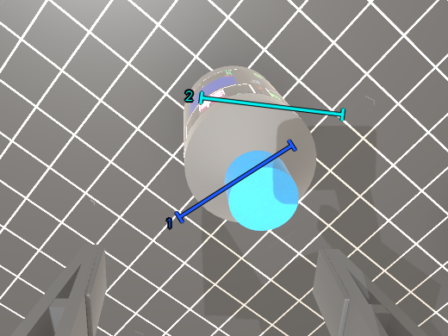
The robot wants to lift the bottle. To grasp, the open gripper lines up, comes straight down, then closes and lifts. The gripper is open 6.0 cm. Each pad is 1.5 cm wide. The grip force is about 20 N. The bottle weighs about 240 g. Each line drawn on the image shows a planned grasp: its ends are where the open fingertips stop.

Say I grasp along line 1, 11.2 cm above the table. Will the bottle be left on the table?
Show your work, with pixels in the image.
Open fingertips: (179, 217) and (292, 145)
Way in: clear.
The fingers overlap it by 2.4 cm from their tips.
Width at the pads: 3.0 cm
Once gripped, the pads press on it about 25° from head-on.
Weight: about 240 g
Center of mass: (240, 139), 0.3 cm horizontally from the middle of where it's gripped
The pads can hold that.
Answer: No
